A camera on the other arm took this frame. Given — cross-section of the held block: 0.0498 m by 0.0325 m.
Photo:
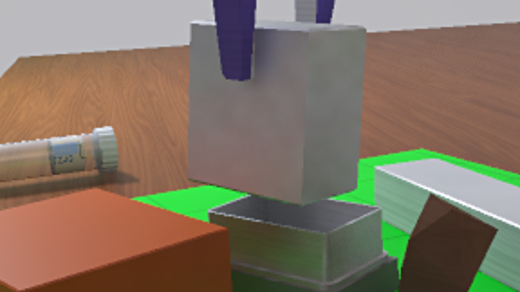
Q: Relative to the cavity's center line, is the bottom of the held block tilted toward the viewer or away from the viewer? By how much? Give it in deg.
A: toward, 1 degree
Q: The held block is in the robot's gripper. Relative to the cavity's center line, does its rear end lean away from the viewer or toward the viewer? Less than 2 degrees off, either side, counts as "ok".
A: ok
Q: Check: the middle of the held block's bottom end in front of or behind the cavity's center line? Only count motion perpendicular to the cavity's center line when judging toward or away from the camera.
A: in front
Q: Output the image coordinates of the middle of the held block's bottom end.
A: (270, 185)
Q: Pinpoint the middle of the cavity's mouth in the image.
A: (293, 209)
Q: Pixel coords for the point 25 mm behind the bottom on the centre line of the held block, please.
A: (273, 115)
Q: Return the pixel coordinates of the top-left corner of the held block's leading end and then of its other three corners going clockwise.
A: (190, 180), (246, 168), (353, 191), (300, 206)
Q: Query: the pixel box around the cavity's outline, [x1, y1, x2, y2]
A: [209, 189, 379, 233]
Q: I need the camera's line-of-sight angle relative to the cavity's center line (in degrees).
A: 74 degrees
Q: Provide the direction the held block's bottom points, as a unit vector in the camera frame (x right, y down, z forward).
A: [-0.02, 0.98, 0.17]
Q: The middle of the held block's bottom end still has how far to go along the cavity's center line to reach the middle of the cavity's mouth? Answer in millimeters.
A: 13.2 mm
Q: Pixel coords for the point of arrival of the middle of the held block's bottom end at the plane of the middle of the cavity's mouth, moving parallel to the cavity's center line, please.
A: (272, 222)
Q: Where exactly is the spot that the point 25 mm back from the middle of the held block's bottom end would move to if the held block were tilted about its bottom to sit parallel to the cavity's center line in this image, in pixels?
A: (267, 115)
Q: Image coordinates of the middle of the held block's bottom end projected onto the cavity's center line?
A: (291, 174)
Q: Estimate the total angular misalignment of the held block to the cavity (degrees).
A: 5 degrees
